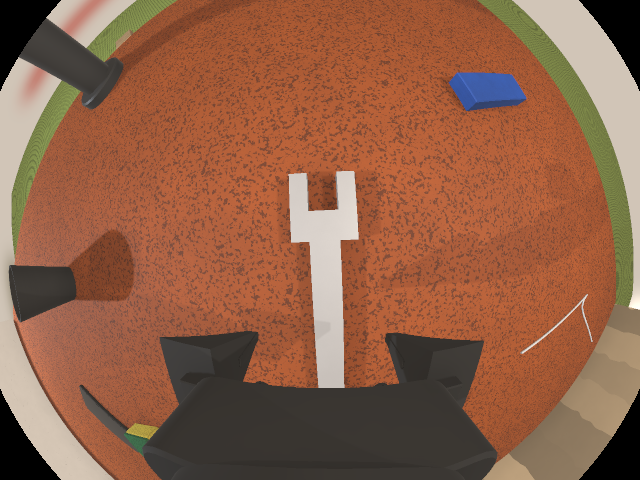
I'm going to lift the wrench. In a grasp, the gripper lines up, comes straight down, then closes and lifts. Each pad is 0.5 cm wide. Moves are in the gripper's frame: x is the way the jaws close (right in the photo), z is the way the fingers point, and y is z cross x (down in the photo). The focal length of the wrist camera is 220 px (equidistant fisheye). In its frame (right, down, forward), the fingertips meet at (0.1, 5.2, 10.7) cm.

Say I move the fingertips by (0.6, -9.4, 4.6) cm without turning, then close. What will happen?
It swings in the fingers, since they grip too far from its center of mass.
